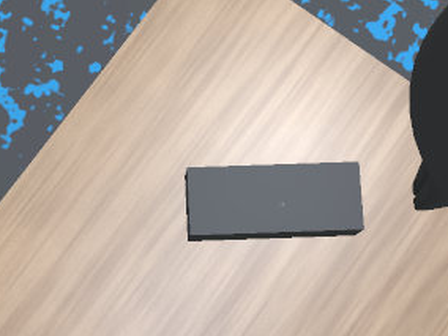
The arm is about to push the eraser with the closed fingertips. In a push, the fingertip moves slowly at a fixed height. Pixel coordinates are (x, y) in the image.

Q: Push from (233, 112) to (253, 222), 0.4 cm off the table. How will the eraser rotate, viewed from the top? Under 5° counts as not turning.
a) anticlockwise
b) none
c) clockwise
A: a
